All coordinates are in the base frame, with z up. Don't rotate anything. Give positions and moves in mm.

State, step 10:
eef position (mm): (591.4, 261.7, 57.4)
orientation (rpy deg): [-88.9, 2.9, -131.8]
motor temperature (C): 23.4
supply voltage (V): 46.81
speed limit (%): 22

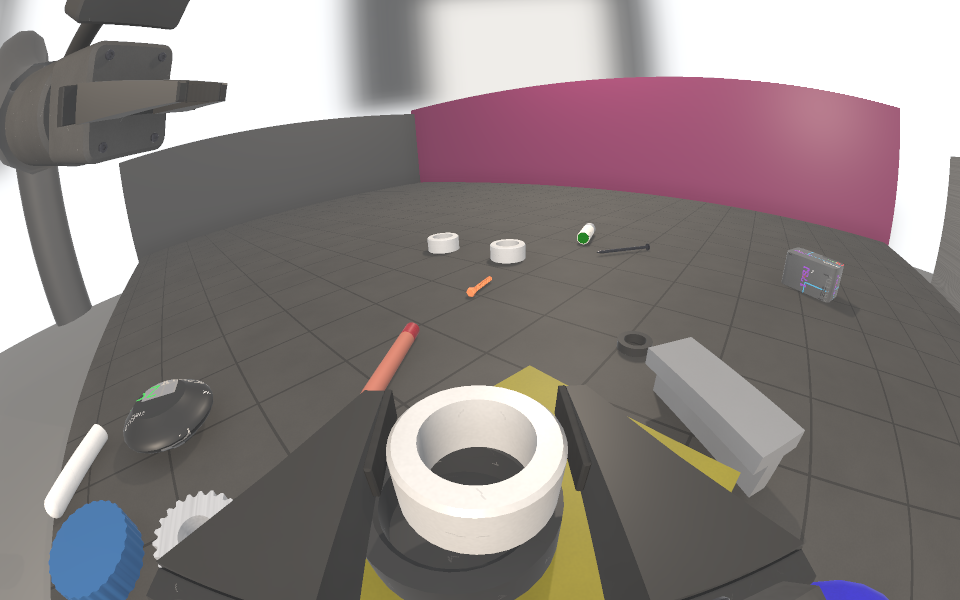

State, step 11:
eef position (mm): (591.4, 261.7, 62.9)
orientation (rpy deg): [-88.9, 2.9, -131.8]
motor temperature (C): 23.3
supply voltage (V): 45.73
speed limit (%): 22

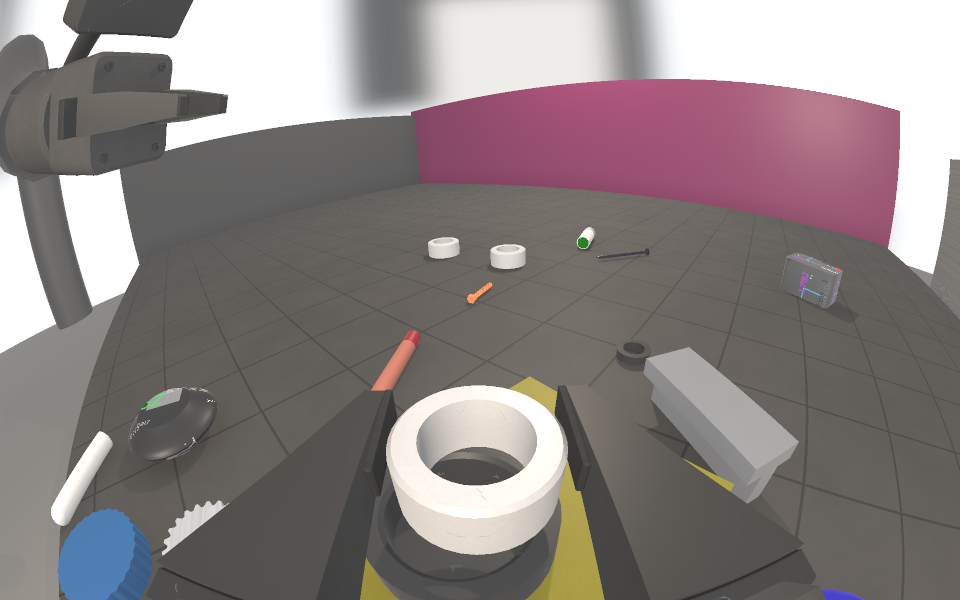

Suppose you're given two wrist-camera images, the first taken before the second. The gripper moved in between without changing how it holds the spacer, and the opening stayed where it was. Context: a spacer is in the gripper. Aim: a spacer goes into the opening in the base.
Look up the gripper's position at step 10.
(591.4, 261.7, 57.4)
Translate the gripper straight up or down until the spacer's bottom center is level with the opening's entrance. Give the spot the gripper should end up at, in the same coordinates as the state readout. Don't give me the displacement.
(591.4, 261.7, 53.2)
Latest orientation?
[-88.9, 2.9, -131.8]
